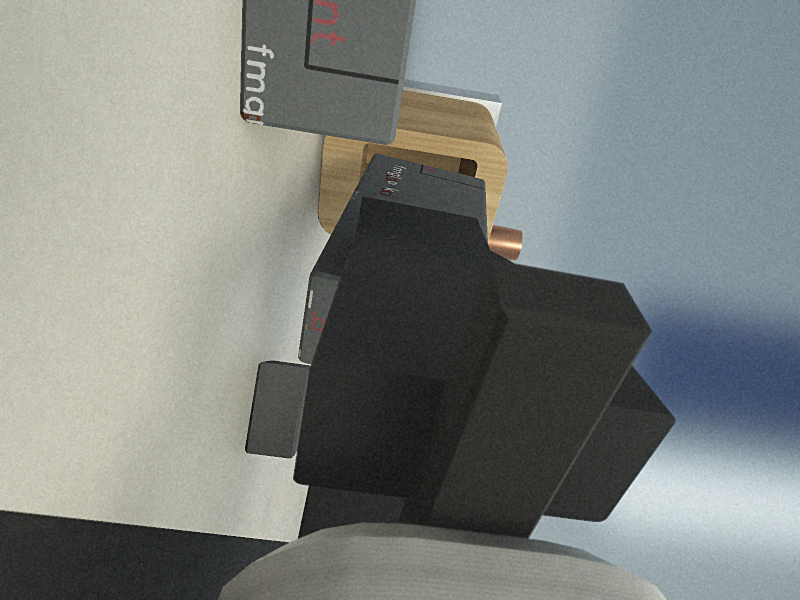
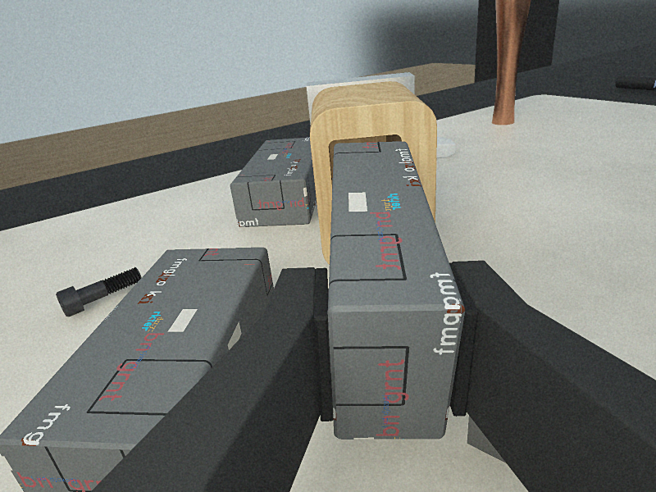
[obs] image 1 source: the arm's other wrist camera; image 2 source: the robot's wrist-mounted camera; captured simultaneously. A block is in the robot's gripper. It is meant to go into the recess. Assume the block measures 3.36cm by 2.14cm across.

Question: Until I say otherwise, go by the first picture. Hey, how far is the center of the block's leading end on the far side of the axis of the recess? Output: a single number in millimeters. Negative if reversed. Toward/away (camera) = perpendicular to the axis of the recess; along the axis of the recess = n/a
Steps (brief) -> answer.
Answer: The first picture: tip at [421, 199], recess at [415, 186]
The second picture: tip at [370, 193], recess at [367, 190]
Let g be the gap along the axis, d the offset away from the first picture's camera, and s the offset to the right in the first picture
s ≈ 2.0 mm
In the first picture it looks 3.7 mm out along the axis: 0.4 g + 0.92 d - 0.01 s = 3.7
In the second picture it looks 0.5 mm across the axis (right is positive): 1.0 d + 0.03 s = 0.5
Solving: g = 8.3 mm, d = 0.4 mm
Answer: 0.4

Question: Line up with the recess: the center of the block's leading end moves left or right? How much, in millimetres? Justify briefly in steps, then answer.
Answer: Tip at [421, 199], recess at [415, 186]
Gap along the axis ≈ 8.5 mm
Pushed straight in, it lands at [421, 187]
Its miss has a component of 6.4 px right
Scale that way ≈ 3.21 px/mm
Offset = 6.4 / 3.21 = 2.0 mm
Answer: 2.0 mm left

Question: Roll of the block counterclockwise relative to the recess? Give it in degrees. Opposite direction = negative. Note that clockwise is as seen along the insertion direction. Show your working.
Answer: Across its tip, its midline runs from [369, 186] to [474, 212]
Matched to the recess, that would run from [369, 189] to [474, 209]
So it's rolled about 3° clockwise
Answer: -3

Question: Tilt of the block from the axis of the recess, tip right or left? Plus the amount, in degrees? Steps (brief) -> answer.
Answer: Tip at [421, 199]
10 mm back along its center line: [418, 212]
If it were straight, that would be at [421, 214]
The difference has a component of 2.9 px left
At about 3.51 px/mm, that's 2.9 / 3.51 = 0.8 mm
Its tail end leans asin(0.8 / 10) = 5° that way, so its tip points right
Answer: 5° right

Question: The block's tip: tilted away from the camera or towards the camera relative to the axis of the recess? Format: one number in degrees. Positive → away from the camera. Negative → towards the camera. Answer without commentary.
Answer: 4

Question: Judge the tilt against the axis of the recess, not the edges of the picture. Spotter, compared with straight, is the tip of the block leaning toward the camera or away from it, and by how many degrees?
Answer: Away from the camera, 4°
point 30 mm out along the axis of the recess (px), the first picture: [414, 231]
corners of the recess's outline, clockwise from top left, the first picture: [363, 142], [479, 160], [462, 227], [355, 211]
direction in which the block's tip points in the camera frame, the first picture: [0.12, -0.51, 0.85]
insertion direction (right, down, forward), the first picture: [0.03, -0.57, 0.82]
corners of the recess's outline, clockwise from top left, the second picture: [327, 140], [401, 133], [403, 235], [337, 241]
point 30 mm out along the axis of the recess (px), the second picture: [378, 229]
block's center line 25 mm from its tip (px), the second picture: [375, 236]
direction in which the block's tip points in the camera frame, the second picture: [0.02, -0.54, 0.84]
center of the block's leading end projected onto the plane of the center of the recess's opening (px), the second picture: [367, 184]

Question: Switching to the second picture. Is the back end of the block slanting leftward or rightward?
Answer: It slants leftward.
